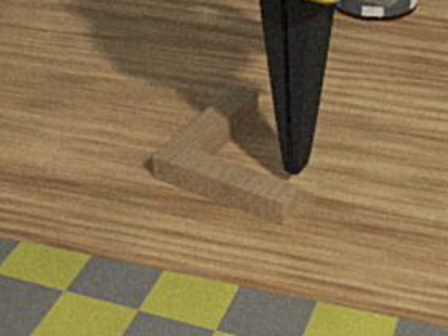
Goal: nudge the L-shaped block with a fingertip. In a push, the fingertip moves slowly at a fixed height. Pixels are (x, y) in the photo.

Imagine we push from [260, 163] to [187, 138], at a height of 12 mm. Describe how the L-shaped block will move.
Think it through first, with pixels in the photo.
In the photo, it goes mostly left.
The center of mass is at [220, 155]. Projected to the push's height, it's at [220, 150].
The push's line passes through the center of mass.
Pushing left, through the center of mass, slides it with almost no turn.
Answer: It slides along with almost no turn.
